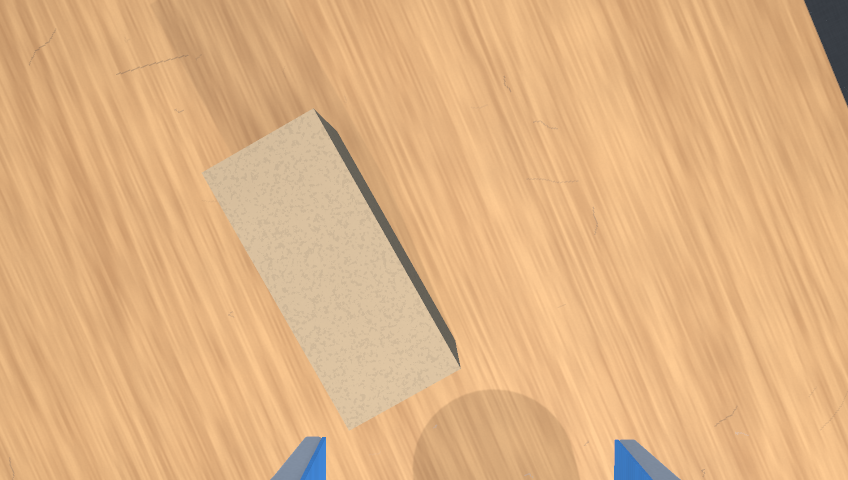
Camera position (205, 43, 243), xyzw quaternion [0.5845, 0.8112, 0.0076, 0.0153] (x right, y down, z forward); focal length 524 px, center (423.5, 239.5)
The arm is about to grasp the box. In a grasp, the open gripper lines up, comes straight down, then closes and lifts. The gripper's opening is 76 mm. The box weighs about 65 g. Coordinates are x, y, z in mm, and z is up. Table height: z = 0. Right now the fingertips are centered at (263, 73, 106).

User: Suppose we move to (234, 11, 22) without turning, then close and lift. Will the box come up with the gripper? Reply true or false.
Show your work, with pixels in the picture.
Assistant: Open fingertips: (249, 264) and (428, 264)
Their height above the table: 22 mm
Way in: clear.
The fingers overlap it by 26 mm from their tips.
Width at the pads: 62 mm
Once gripped, the pads press on it about 20° from head-on.
Weight: about 65 g
Center of mass: (342, 265), 1 mm horizontally from the middle of where it's gripped
The pads can hold that.
Answer: true

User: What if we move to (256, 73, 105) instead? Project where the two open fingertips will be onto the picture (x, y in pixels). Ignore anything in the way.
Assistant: (333, 440) and (618, 443)

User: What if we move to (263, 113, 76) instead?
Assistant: (460, 461) and (697, 463)

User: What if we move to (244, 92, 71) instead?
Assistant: (418, 380) and (648, 382)
